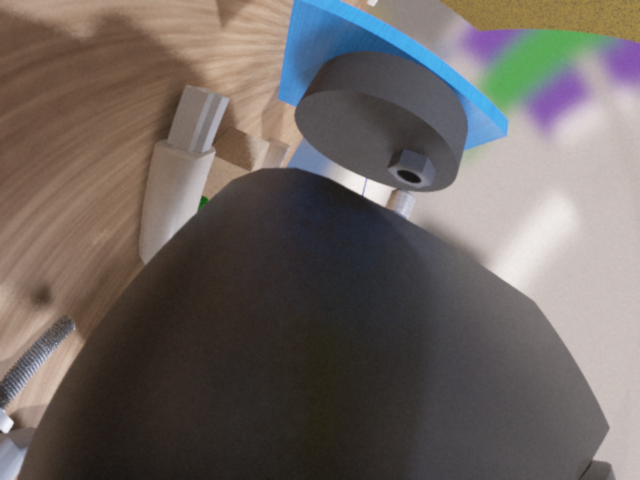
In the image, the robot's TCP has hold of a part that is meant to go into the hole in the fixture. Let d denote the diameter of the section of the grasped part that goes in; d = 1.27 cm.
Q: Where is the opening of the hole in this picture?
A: (408, 176)
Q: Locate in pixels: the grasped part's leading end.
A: (404, 192)
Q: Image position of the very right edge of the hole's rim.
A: (421, 181)
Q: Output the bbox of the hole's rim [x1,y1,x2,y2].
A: [396, 169, 421, 183]
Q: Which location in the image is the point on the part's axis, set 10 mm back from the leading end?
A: (397, 210)
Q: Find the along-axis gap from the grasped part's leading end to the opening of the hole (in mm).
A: 9 mm
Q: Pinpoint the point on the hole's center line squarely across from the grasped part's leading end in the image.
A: (403, 192)
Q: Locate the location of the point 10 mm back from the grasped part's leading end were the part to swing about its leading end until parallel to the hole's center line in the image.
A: (397, 210)
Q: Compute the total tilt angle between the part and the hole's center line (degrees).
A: 1 degree
